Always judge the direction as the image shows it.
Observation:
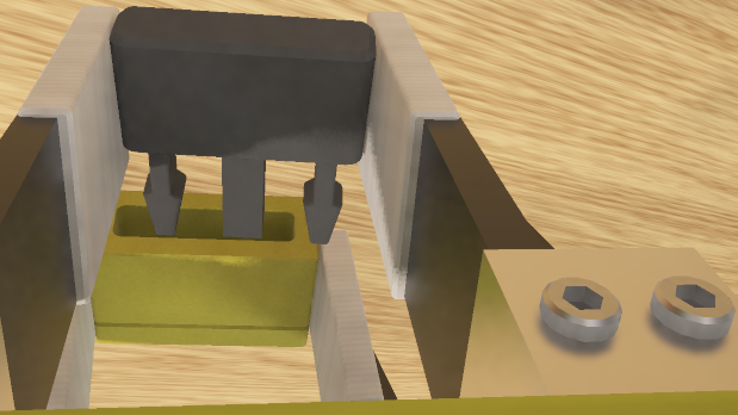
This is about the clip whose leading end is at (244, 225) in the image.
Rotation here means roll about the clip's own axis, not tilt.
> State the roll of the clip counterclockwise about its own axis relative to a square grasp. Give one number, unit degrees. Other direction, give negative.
-5
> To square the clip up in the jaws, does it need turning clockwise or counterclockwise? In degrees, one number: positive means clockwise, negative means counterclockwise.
-5
